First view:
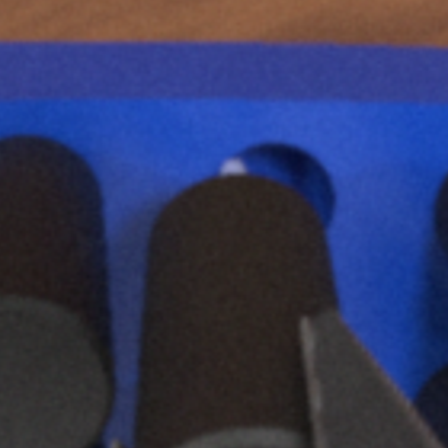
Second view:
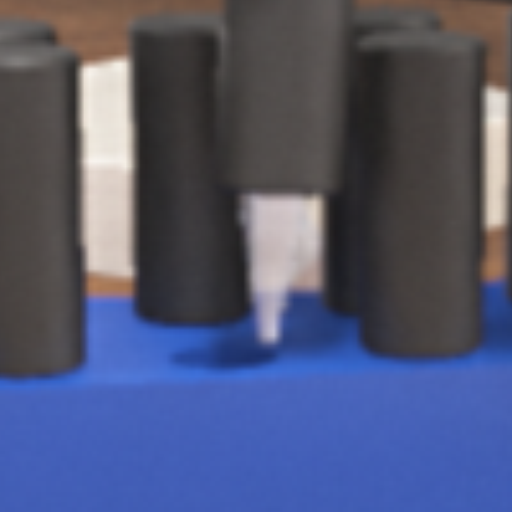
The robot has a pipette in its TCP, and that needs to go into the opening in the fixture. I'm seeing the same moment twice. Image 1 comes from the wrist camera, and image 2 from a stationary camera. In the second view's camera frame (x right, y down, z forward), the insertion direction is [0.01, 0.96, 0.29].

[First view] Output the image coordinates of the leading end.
(233,167)
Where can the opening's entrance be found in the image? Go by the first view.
(270,204)
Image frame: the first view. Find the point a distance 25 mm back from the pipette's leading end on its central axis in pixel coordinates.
(237,255)
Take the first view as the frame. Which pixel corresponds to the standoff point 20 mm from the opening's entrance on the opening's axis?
(292,264)
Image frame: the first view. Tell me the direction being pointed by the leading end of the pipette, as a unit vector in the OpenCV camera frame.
[0.00, -0.53, 0.85]
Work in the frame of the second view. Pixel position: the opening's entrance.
(224,358)
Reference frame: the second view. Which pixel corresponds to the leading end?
(266,339)
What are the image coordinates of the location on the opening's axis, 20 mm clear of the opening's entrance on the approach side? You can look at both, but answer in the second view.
(222,238)
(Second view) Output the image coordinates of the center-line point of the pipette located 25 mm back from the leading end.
(276,186)
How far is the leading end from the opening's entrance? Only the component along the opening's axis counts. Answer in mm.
4 mm
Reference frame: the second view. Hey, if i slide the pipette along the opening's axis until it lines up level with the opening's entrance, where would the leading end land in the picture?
(266,365)
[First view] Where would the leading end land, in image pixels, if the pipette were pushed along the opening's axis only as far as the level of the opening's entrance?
(229,156)
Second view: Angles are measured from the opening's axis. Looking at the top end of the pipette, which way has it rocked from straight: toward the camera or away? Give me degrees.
Away from the camera, 5°
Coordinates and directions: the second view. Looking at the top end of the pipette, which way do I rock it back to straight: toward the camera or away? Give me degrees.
Toward the camera, 5°
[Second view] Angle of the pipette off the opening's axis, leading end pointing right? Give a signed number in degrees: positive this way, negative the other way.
-4
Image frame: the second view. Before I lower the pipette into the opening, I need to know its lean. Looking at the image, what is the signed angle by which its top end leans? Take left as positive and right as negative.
-4°
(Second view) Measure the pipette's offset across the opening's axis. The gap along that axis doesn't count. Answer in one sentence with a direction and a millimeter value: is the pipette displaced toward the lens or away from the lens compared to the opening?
It is displaced 6 mm toward the lens.
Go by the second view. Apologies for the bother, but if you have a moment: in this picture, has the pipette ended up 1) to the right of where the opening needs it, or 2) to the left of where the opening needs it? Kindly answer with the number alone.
1
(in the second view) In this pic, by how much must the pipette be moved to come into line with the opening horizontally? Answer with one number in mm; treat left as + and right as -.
+7 mm
